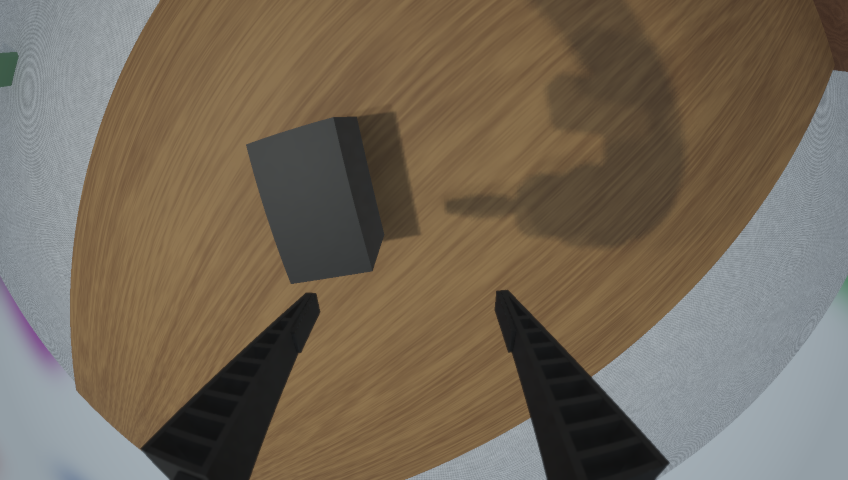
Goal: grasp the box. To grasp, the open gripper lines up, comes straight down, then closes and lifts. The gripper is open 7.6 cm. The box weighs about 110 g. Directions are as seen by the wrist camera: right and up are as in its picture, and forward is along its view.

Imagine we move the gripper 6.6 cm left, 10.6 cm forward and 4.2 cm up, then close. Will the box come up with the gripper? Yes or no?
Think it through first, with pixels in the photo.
Open fingertips: (283, 222) and (376, 218)
Their height above the table: 3.1 cm
Way in: clear.
The fingers overlap it by 3.8 cm from their tips.
Width at the pads: 6.4 cm
Once gripped, the pads press on it about 10° from head-on.
Weight: about 110 g
Center of mass: (322, 195), 2.1 cm horizontally from the middle of where it's gripped
The pads can hold that.
Answer: Yes
